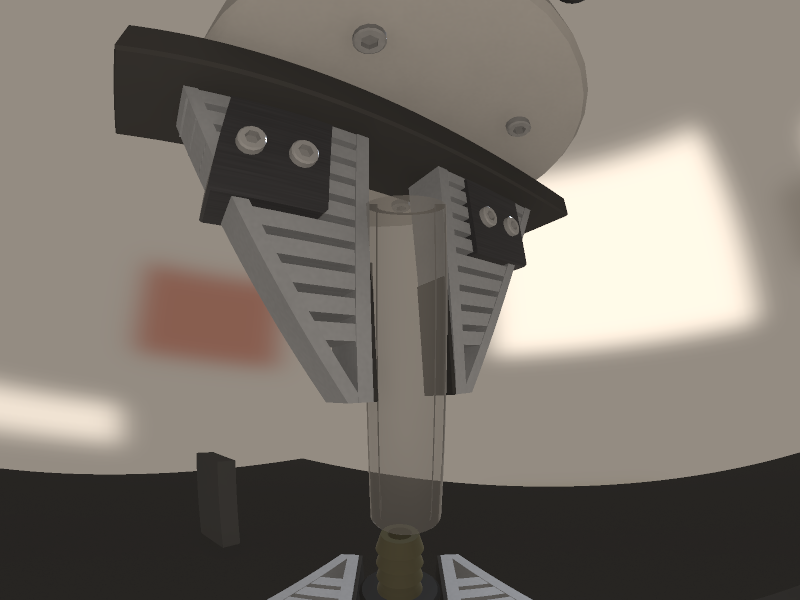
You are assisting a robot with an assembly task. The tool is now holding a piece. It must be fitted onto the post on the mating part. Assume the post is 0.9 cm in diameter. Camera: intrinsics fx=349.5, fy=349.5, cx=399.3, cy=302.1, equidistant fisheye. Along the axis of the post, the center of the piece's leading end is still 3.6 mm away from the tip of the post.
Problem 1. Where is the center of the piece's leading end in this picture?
(405, 514)
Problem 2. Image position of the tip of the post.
(399, 533)
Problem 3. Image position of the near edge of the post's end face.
(399, 543)
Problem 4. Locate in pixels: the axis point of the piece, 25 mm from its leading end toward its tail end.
(406, 387)
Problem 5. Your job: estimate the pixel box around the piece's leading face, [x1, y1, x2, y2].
[370, 496, 440, 536]
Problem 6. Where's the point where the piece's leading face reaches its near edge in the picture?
(406, 536)
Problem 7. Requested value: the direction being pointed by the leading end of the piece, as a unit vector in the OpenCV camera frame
[0.00, 1.00, 0.03]
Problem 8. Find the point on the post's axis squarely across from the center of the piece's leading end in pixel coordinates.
(399, 517)
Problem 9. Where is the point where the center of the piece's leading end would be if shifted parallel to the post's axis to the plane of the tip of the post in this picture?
(405, 530)
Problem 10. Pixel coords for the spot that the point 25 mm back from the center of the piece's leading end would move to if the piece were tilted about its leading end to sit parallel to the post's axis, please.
(406, 384)
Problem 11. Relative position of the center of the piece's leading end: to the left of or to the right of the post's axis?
right
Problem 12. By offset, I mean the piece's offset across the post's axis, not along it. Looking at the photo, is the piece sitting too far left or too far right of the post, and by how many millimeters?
Too far right, 1 mm
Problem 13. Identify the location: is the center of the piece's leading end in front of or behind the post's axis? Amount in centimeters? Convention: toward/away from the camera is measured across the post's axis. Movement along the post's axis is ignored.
0.1 cm behind
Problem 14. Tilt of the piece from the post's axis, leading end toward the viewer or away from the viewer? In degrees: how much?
6° away
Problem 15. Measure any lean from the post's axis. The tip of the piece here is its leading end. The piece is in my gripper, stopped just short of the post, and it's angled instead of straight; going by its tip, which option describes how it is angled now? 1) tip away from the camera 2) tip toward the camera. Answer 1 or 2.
1
